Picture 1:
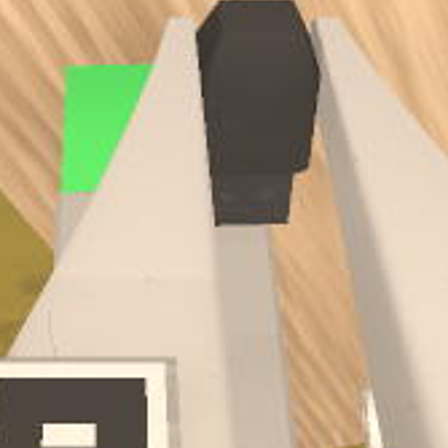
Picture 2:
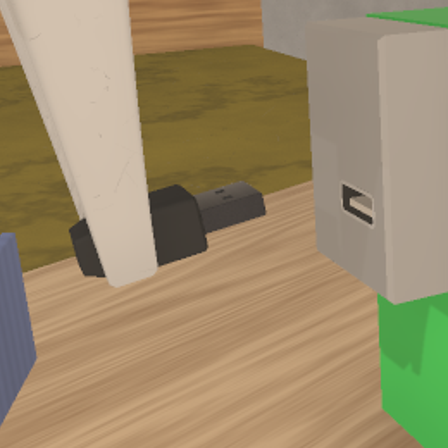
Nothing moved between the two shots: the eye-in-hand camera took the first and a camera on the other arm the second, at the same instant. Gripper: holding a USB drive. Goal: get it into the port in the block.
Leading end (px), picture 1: (242, 214)
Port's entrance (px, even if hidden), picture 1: (131, 275)
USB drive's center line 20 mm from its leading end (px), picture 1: (251, 101)
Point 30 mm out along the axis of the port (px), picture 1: (125, 142)
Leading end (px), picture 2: (254, 197)
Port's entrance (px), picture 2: (356, 203)
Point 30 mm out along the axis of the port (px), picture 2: (195, 233)
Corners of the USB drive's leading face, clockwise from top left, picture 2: (243, 179), (262, 192), (267, 215), (248, 201)
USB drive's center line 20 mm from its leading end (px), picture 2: (151, 229)
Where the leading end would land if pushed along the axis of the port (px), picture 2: (322, 185)
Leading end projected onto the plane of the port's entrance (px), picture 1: (238, 272)

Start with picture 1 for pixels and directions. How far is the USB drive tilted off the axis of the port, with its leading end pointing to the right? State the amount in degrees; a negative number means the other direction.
-2

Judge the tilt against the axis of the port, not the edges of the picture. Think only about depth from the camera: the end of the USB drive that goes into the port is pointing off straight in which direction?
Toward the camera

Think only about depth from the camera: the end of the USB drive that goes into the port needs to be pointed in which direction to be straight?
Away from the camera

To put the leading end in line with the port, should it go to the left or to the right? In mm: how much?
Left, 15.4 mm

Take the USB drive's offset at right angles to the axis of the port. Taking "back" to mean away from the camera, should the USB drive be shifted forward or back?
forward

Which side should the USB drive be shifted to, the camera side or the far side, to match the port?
The camera side, 0.9 mm.

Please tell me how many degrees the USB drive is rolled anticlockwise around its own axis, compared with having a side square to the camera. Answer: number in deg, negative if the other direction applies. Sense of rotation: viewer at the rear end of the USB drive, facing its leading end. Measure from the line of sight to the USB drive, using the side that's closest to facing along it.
11

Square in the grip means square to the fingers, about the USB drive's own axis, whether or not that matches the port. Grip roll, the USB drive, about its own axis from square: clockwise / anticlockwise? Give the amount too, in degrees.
Anticlockwise, 2°

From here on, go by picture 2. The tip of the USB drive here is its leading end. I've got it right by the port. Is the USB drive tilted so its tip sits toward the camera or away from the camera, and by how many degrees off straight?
Tip toward the camera, 5°
